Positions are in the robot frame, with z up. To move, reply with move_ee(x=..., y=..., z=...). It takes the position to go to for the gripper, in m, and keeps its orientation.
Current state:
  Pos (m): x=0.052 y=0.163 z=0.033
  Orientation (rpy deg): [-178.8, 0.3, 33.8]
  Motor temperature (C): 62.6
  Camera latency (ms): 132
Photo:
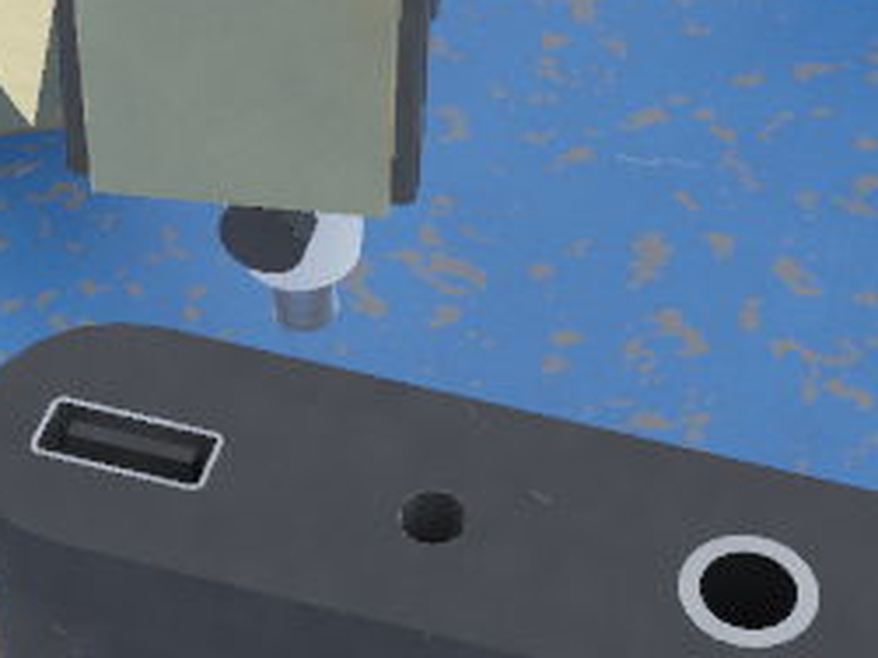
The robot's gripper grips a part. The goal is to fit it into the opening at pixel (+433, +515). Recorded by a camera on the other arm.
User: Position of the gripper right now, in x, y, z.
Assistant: x=0.052 y=0.163 z=0.033
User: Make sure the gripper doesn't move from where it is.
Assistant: move_ee(x=0.052, y=0.163, z=0.033)
